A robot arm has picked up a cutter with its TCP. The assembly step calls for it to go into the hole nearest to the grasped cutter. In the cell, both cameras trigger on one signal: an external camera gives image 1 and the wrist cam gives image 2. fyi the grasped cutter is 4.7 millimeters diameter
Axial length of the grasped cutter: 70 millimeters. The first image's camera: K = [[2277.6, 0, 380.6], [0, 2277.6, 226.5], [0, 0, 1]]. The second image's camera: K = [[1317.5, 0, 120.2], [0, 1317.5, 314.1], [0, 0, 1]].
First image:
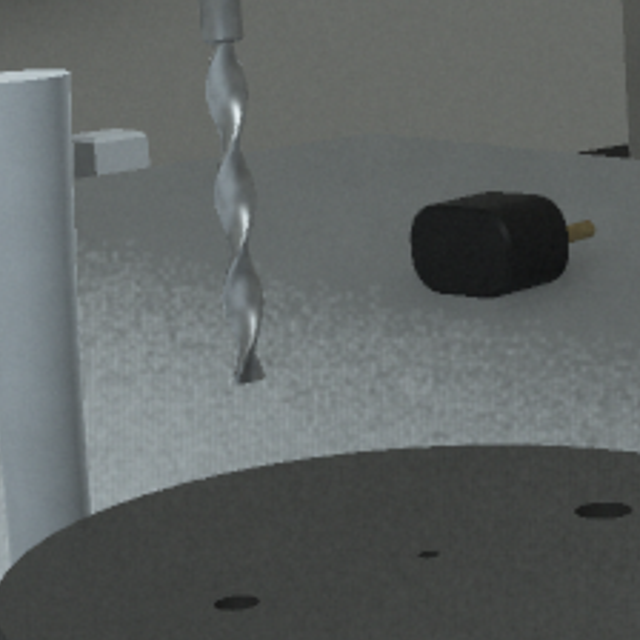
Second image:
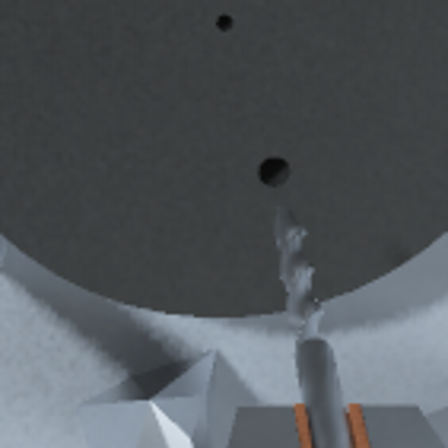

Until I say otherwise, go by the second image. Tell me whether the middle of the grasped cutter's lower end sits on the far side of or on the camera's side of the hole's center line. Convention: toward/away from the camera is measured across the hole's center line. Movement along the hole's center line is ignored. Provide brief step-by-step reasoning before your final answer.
The second image: leading end at (288,218), hole at (274,171)
The first image: leading end at (249,380), hole at (236,603)
Let g be the gap along the axis, d the offset away from the second image's camera, and s the offset to the right in the second image
s ≈ 0.7 mm
In the second image it looks 7.0 mm out along the axis: 0.39 g + 0.92 d = 7.0
In the first image it looks 24.6 mm out along the axis: 0.95 g - 0.1 d - 0.3 s = 24.6
Solving: g = 25.8 mm, d = -3.3 mm
So: Camera's side
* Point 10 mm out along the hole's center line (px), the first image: (230,518)
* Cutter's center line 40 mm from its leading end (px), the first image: (221,27)
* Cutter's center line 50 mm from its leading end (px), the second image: (323,406)
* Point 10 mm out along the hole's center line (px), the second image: (278,196)
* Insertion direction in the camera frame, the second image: [0.03, -0.48, 0.88]
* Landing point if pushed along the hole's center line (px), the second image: (275,152)
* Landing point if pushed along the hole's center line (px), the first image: (266,599)
